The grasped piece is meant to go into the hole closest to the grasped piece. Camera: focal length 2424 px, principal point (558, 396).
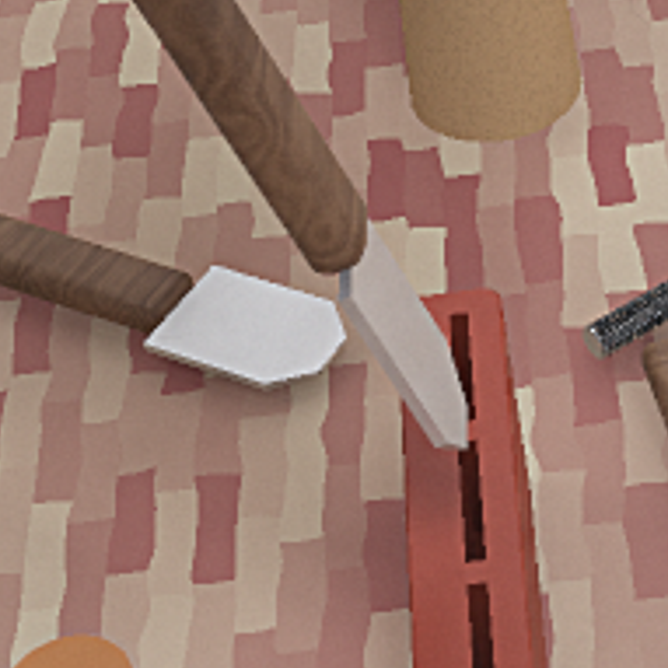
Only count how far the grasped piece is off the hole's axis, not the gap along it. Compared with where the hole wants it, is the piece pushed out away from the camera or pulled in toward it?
Pulled in

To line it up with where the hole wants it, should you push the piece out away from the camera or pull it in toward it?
Push out

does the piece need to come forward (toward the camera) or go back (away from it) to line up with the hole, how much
back, 6 mm

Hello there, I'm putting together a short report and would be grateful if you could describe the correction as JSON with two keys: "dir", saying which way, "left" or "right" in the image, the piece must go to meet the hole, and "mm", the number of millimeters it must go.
{"dir": "left", "mm": 1}

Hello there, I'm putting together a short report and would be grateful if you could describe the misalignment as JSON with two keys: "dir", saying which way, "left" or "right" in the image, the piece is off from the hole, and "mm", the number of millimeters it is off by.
{"dir": "right", "mm": 1}

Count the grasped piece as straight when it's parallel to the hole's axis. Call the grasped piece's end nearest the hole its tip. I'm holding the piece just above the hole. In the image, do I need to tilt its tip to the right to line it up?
No

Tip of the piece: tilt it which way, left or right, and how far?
19° to the left

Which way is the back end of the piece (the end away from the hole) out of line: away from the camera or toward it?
Away from the camera
